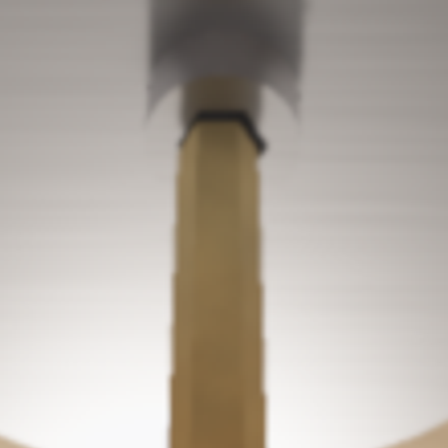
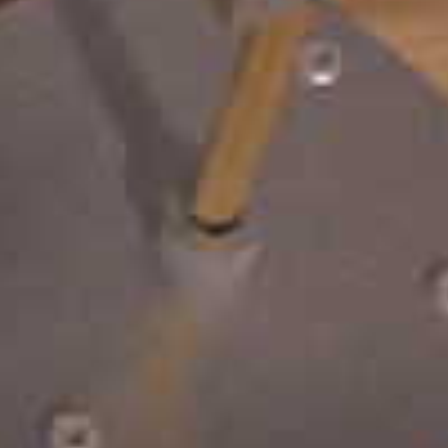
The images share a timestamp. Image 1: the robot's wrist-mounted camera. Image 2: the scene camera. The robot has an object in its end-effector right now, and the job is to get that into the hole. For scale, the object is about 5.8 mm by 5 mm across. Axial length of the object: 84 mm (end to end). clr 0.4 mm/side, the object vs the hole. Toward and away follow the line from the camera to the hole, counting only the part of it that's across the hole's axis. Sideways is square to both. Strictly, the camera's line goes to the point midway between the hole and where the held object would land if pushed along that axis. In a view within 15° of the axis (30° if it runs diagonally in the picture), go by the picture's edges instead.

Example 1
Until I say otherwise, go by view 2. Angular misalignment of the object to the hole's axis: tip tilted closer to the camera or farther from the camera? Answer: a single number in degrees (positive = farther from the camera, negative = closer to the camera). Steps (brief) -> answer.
If it were straight, the object would be seen about 31° from end-on
It's seen about 31° from end-on
Its back end leans 31 - 31 = 0°
So: 0

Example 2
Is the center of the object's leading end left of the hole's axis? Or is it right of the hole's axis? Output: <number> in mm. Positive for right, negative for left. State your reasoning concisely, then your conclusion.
Tip at [213, 206], hole at [214, 211]
Gap along the axis ≈ 1.1 mm
Pushed straight in, it lands at [211, 210]
Its miss has a component of 3.2 px left
Scale that way ≈ 9.24 px/mm
Offset = 3.2 / 9.24 = 0.3 mm
So: -0.3
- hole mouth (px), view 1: [222, 146]
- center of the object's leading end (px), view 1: [217, 151]
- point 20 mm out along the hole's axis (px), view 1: [221, 306]
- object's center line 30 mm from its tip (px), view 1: [217, 416]
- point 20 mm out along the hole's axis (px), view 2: [246, 122]
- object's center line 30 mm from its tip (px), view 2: [262, 69]
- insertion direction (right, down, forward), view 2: [-0.02, 0.60, 0.80]
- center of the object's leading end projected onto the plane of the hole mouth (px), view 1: [218, 143]
